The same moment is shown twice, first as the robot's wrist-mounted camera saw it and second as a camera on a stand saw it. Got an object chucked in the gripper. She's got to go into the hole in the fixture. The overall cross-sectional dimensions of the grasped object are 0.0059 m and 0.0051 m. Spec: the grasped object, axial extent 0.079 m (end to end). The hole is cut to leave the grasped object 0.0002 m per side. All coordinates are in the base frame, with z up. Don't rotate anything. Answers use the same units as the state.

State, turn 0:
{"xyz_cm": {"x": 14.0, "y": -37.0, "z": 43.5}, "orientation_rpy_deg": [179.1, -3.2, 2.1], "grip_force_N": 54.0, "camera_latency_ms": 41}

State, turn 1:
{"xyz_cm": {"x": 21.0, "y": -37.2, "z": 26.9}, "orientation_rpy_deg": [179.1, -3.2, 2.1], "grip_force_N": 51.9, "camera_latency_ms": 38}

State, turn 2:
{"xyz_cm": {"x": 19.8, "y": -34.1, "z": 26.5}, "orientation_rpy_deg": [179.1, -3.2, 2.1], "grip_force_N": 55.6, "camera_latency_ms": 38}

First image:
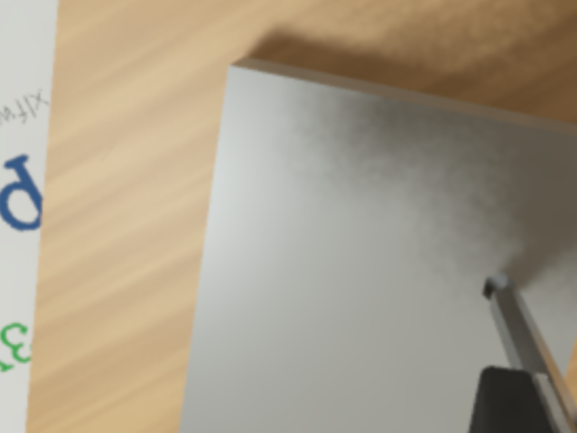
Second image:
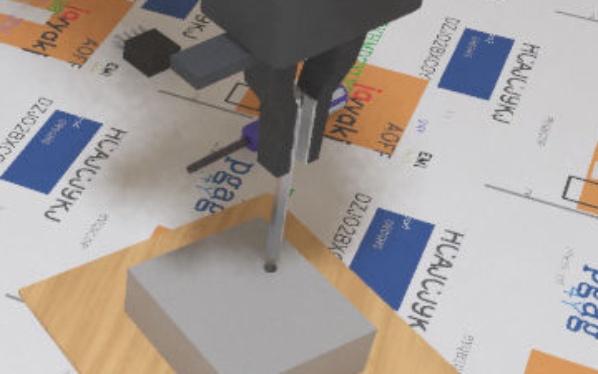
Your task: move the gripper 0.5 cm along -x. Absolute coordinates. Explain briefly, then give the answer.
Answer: Now at {"x": 19.8, "y": -34.1, "z": 26.5}
Move by {"x": -0.5, "y": 0.0, "z": 0.0}
x: 19.8 - 0.5 = 19.3
y: -34.1 + 0.0 = -34.1
z: 26.5 + 0.0 = 26.5
=> {"x": 19.3, "y": -34.1, "z": 26.5}

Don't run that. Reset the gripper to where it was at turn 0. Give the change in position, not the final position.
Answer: {"x": -5.8, "y": -2.9, "z": 17.0}
